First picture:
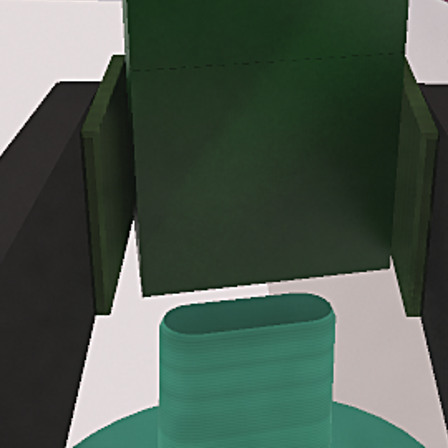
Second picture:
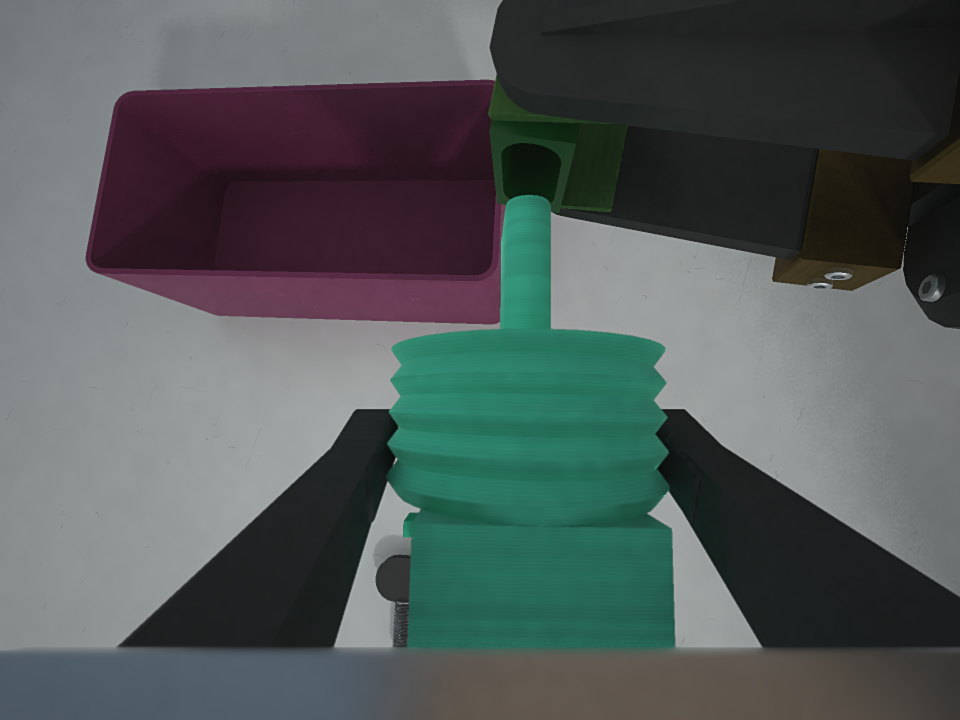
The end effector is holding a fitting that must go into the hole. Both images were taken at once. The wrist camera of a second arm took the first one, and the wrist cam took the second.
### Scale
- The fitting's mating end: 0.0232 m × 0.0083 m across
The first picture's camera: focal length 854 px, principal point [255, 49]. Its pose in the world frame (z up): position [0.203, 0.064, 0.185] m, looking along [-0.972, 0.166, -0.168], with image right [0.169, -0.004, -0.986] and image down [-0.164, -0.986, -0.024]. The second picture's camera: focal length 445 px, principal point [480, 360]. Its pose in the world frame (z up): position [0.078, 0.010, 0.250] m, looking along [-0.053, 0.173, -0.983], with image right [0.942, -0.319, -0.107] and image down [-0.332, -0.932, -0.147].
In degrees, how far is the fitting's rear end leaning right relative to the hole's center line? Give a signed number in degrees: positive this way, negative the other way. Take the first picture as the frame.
-1

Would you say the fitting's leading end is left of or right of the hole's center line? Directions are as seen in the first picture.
Left

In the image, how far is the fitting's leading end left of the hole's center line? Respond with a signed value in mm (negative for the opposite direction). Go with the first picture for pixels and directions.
+1

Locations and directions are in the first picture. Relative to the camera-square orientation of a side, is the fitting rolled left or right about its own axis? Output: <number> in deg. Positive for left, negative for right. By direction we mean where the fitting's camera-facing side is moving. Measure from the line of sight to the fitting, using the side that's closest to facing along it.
-16

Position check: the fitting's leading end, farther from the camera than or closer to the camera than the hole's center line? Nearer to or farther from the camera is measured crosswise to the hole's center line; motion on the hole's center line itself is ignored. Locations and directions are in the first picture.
Closer

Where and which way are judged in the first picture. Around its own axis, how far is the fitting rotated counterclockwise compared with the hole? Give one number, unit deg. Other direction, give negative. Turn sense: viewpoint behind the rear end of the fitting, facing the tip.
-4

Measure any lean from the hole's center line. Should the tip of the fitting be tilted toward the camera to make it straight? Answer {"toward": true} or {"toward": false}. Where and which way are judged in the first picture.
{"toward": true}

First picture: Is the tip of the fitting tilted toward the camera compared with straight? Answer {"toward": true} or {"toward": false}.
{"toward": false}

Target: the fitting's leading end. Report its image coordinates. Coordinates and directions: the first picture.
[249, 312]

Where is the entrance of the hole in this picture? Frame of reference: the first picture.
[257, 247]

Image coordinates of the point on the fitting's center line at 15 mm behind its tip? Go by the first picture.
[246, 418]

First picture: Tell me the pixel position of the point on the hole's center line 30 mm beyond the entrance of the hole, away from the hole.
[256, 433]

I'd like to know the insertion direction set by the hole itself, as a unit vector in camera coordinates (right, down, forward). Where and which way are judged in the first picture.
[0.00, -0.93, -0.36]

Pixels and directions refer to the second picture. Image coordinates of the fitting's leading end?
[524, 221]

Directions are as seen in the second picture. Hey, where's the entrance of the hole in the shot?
[529, 178]

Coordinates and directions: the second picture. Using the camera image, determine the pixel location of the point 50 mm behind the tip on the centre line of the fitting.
[521, 479]

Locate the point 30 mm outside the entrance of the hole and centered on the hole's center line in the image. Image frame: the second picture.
[502, 324]

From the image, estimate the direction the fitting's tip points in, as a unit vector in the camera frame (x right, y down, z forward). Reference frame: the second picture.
[0.02, -0.99, 0.11]

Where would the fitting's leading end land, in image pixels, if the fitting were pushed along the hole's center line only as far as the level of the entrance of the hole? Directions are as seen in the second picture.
[532, 176]

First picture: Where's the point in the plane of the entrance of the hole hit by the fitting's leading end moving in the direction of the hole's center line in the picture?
[249, 250]

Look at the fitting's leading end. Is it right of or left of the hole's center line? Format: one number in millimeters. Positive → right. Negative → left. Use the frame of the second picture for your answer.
0

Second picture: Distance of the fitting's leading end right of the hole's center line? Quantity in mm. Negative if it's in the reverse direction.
0

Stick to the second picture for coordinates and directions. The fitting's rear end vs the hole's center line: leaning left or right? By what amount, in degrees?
Right, 10°

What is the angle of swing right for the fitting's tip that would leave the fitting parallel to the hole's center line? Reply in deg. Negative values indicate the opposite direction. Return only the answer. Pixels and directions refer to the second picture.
+10
